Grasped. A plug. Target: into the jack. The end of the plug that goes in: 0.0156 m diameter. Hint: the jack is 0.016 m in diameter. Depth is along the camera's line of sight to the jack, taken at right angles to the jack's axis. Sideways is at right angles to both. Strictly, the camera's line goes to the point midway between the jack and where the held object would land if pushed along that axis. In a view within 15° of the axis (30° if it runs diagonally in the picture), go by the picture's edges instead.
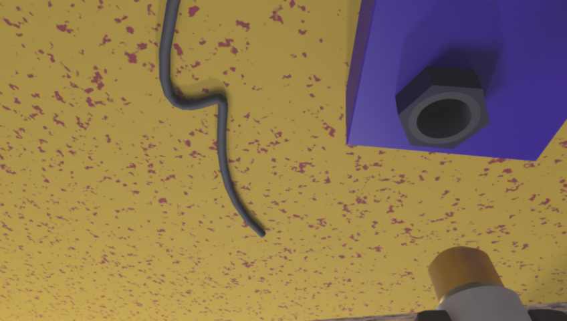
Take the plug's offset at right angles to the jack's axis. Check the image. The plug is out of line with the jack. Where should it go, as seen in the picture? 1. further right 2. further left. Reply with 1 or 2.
1

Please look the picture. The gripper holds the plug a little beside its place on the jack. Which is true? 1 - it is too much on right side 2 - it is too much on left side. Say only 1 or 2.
2

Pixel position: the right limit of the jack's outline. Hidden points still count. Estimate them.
[471, 112]

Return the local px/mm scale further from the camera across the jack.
2.4

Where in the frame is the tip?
[455, 258]

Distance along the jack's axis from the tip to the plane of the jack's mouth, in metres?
0.0396 m

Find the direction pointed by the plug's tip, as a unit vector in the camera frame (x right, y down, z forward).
[-0.01, -0.64, 0.77]

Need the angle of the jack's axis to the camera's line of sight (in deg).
42

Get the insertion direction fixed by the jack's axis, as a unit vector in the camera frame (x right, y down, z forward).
[0.11, -0.72, 0.69]

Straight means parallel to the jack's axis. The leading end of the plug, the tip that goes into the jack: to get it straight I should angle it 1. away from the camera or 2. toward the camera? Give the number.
2

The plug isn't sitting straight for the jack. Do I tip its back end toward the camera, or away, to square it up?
Away

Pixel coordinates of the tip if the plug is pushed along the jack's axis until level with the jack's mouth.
[431, 153]

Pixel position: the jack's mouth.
[443, 119]

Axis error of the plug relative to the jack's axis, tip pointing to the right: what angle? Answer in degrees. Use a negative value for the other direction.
-9

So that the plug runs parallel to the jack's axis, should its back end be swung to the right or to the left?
Left

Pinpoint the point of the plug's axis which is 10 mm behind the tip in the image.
[469, 293]

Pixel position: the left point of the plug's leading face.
[434, 264]

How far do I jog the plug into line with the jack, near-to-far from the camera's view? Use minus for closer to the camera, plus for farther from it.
-13.7 mm

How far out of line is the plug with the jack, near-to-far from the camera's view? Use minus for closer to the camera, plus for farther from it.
+13.7 mm

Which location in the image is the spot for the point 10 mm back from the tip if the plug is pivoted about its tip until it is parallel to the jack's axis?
[463, 295]
